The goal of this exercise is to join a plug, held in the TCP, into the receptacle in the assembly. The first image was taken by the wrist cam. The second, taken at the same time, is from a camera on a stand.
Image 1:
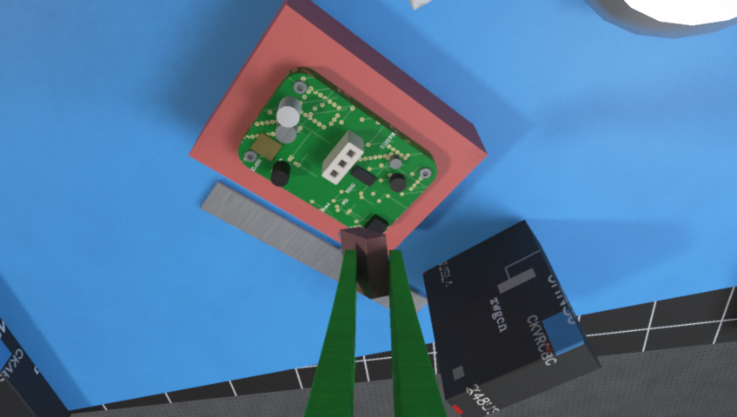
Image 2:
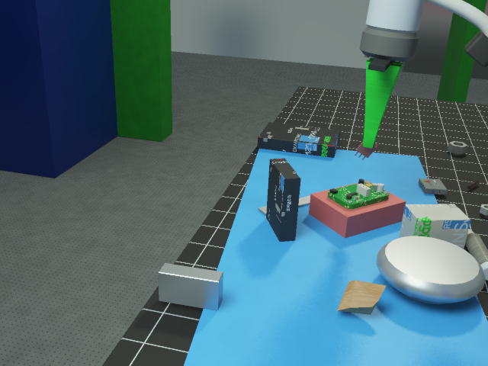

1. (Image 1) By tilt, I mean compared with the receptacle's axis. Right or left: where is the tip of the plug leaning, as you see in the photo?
left
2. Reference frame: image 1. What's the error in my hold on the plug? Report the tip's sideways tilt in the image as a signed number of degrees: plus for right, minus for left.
-19°
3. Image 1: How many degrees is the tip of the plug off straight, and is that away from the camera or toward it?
30°, away from the camera
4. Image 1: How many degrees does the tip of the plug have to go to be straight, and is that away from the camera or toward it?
30°, toward the camera
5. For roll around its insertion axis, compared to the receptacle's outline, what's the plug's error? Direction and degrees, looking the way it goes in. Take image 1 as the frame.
Counterclockwise 38°
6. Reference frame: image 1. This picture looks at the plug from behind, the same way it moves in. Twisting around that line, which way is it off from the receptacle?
Counterclockwise.
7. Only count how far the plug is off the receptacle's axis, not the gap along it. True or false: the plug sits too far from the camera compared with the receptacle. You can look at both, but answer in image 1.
True
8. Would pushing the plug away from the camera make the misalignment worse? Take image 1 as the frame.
Yes
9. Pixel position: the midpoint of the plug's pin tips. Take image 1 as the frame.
(342, 250)
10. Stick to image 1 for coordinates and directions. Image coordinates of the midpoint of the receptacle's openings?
(342, 164)
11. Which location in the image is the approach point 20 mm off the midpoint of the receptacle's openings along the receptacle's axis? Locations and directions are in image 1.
(341, 193)
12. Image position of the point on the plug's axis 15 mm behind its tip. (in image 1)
(359, 258)
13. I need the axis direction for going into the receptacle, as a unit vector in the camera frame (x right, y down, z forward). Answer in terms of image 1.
[-0.03, -0.56, 0.83]
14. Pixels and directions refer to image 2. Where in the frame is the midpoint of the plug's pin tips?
(358, 157)
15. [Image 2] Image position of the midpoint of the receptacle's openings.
(363, 186)
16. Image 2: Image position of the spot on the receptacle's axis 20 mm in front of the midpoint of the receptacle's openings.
(366, 171)
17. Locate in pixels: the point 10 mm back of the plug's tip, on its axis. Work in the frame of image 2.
(363, 152)
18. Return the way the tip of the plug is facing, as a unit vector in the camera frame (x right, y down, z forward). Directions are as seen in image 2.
[-0.33, 0.54, 0.77]
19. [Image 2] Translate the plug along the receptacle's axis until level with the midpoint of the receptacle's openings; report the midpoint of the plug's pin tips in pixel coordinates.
(355, 184)
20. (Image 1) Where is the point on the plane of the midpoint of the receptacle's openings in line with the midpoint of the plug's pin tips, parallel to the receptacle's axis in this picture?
(343, 189)
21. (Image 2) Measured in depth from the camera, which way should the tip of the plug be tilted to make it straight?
Toward the camera
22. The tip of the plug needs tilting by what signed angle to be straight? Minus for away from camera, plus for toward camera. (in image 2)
+26°
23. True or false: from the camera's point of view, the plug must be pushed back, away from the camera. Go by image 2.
False
